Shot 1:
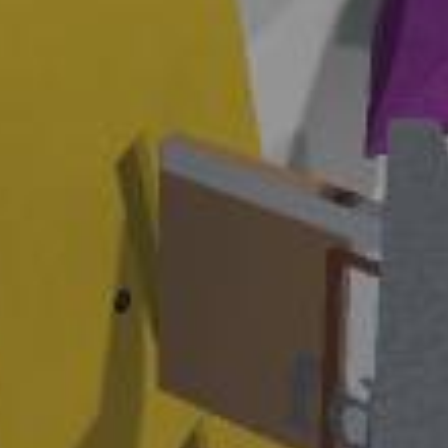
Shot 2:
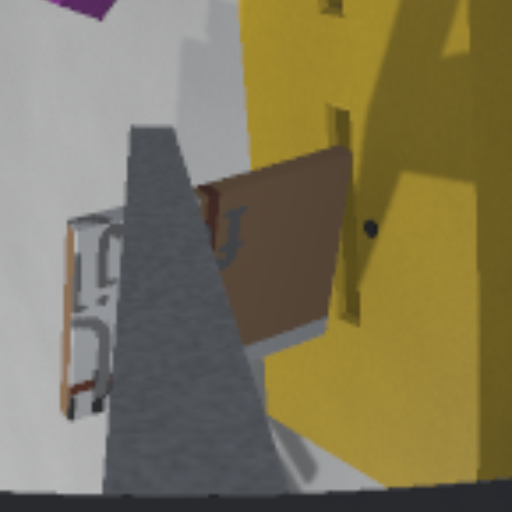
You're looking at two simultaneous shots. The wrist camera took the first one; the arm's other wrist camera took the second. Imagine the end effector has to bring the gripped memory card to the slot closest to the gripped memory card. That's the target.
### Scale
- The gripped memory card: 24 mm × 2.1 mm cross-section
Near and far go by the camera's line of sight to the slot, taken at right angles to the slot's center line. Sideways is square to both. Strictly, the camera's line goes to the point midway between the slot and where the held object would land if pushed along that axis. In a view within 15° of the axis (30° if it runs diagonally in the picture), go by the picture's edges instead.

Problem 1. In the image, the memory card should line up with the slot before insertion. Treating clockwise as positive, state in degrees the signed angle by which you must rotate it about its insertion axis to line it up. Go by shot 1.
-15°

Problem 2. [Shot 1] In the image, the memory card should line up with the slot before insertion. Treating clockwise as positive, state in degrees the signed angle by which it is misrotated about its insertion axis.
+15°

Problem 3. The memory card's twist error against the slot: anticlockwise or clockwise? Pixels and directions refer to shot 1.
The twist error is clockwise.

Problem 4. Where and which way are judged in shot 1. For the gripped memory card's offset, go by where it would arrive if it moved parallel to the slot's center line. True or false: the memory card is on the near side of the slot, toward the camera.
True
